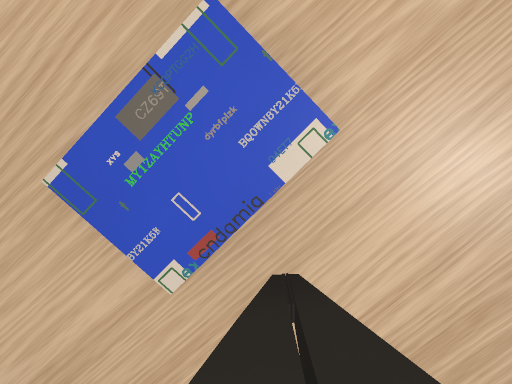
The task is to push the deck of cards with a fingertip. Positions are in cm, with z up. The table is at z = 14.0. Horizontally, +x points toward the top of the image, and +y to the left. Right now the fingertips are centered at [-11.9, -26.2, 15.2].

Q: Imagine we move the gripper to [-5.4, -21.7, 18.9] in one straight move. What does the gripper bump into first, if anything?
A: Nothing
